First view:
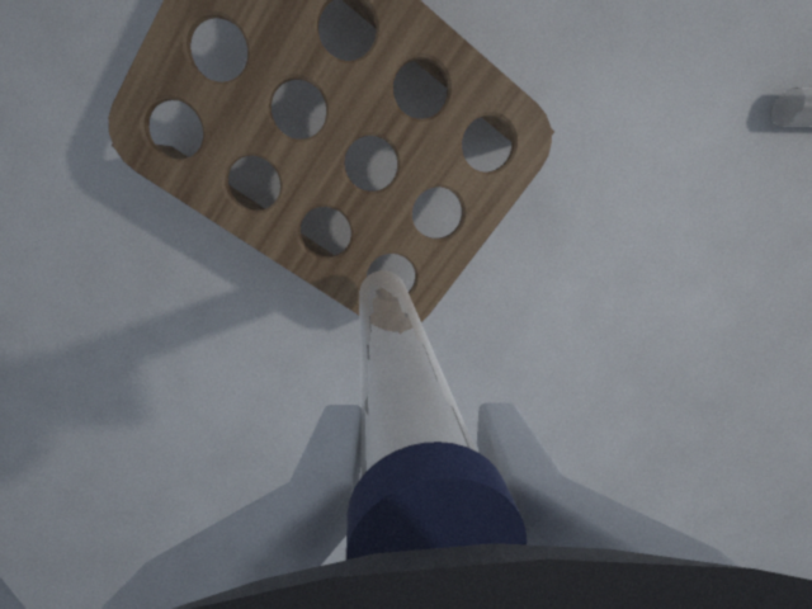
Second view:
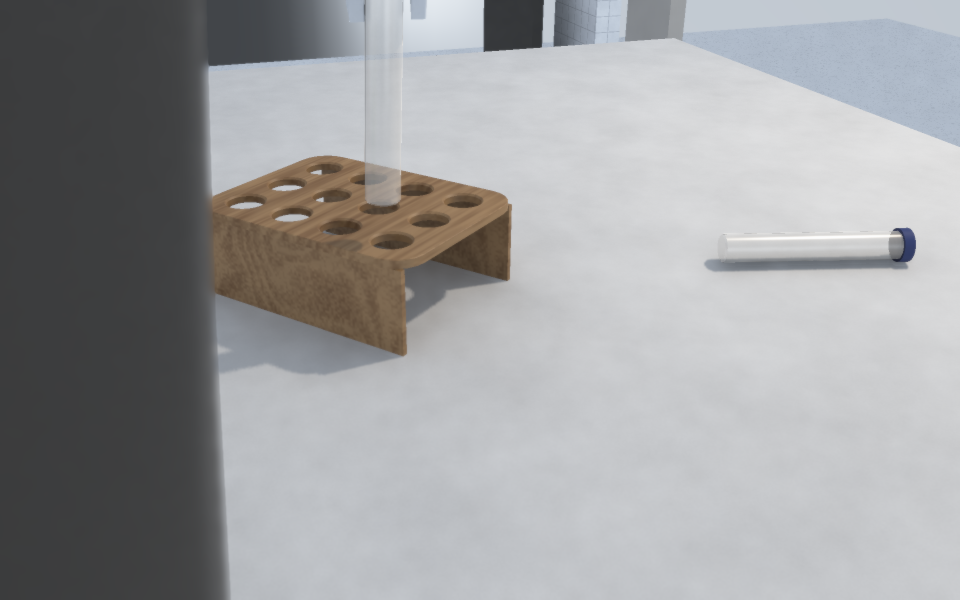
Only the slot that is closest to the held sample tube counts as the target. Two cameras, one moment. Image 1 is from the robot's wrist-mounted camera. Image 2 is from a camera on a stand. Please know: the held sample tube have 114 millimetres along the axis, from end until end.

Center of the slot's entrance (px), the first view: (391, 278)
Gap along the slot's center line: 21 mm
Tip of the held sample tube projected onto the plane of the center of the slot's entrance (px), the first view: (382, 279)
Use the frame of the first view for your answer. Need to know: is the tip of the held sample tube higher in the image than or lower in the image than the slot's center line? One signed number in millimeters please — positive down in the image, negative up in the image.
0
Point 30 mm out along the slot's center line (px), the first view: (393, 299)
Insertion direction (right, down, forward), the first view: [-0.06, -0.30, 0.95]
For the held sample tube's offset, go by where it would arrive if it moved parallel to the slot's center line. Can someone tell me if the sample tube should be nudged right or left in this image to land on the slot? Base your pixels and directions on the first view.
It should be nudged right.
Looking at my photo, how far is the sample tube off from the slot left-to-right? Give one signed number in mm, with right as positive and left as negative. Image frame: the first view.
-4 mm
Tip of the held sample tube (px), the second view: (382, 200)
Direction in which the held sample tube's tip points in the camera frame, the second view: [-0.05, 0.90, 0.43]
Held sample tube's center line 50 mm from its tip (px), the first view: (393, 343)
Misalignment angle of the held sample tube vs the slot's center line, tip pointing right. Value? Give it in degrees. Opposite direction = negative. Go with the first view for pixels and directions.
-2
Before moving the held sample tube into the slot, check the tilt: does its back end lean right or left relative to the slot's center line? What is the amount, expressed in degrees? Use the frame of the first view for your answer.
Right, 2°
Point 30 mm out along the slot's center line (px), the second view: (389, 182)
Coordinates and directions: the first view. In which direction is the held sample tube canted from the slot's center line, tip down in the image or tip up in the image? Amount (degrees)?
Down, 1°
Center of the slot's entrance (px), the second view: (391, 240)
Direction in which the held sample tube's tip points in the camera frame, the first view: [-0.11, -0.28, 0.95]
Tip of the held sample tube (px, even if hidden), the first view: (382, 292)
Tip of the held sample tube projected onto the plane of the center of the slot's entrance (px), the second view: (384, 240)
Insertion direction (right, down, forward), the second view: [-0.01, 0.89, 0.45]
